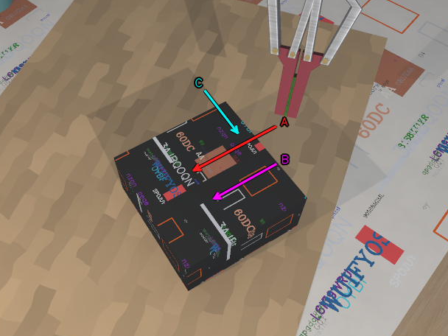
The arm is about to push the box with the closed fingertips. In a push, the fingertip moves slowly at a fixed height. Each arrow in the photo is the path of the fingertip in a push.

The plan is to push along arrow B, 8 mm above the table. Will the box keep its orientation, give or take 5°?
Yes.
